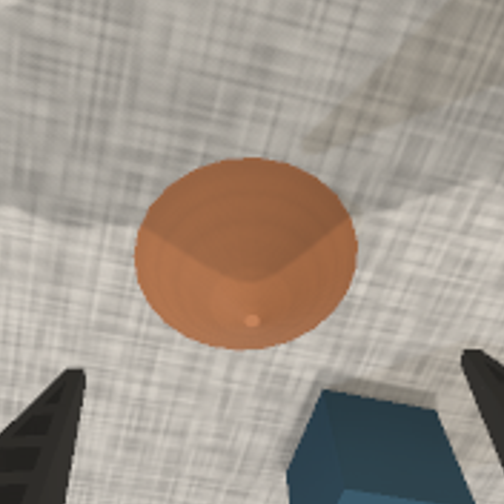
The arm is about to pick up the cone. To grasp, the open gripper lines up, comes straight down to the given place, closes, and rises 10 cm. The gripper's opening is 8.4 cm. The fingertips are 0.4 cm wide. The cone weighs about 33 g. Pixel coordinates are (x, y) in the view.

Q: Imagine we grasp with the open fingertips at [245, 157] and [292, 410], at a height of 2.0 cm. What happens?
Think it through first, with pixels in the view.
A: Way in: clear.
The fingers overlap it by 0.8 cm from their tips.
They meet a corner or a slope.
That's too steep for friction to hold.
Answer: It slips out of the fingers as they lift.
